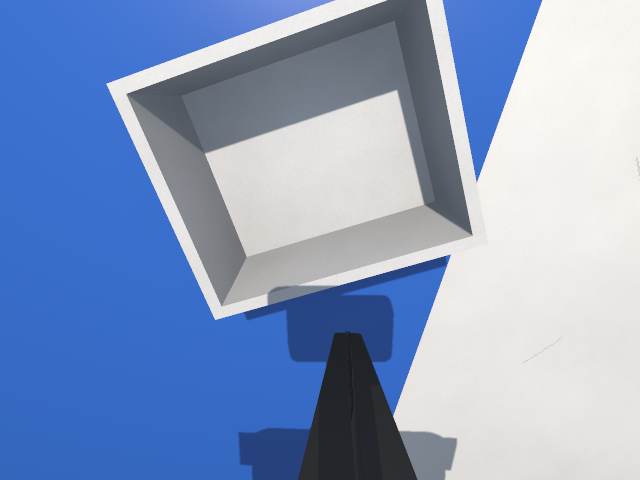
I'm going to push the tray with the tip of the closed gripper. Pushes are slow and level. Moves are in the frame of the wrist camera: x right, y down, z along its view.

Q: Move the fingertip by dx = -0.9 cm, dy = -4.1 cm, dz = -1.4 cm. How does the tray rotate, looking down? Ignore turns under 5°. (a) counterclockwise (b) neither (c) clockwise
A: b

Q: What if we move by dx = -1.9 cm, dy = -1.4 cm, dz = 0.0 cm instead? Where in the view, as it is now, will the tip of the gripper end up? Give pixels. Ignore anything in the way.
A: (295, 299)

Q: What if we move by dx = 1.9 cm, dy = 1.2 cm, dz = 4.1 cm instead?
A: (381, 342)
